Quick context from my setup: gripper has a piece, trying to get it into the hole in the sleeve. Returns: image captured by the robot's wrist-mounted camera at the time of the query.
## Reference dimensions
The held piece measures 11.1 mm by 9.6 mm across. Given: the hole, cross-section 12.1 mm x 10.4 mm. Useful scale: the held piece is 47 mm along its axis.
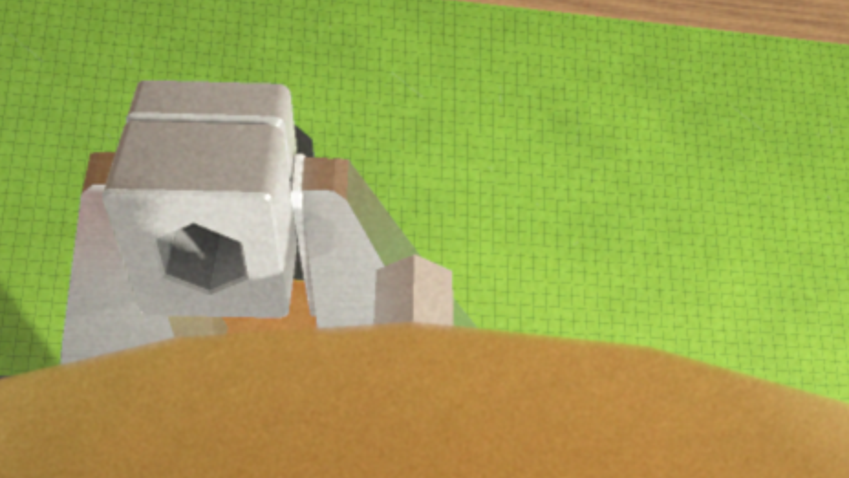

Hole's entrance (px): (201, 260)
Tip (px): (413, 285)
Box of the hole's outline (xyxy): [156, 226, 244, 290]
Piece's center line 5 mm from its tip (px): (413, 314)
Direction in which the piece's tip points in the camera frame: [-0.01, -0.79, 0.61]
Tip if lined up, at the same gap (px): (198, 274)
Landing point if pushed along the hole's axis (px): (414, 271)
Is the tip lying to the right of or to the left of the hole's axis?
Right
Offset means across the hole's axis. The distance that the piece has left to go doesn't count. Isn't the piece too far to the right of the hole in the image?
Yes
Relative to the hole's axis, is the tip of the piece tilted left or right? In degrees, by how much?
0°
